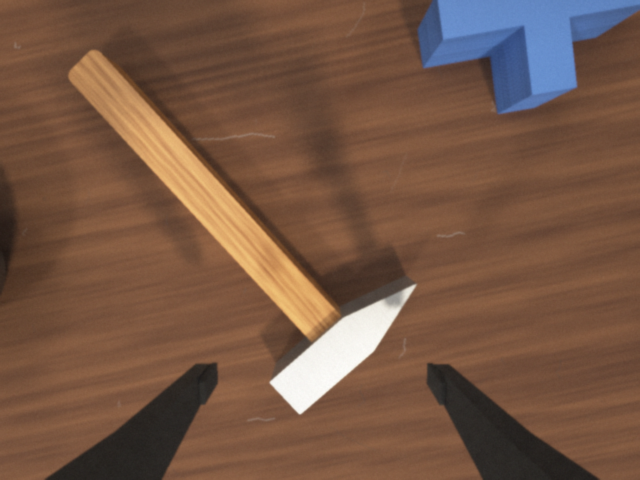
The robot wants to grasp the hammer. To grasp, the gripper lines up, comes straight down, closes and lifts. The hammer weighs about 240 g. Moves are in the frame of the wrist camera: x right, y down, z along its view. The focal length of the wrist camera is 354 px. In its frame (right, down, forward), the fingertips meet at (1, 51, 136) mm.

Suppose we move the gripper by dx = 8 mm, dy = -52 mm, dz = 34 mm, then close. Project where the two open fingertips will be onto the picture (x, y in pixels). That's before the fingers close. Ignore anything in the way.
(255, 238) and (422, 238)

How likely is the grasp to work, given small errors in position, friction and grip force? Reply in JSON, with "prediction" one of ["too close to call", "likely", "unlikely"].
{"prediction": "unlikely"}
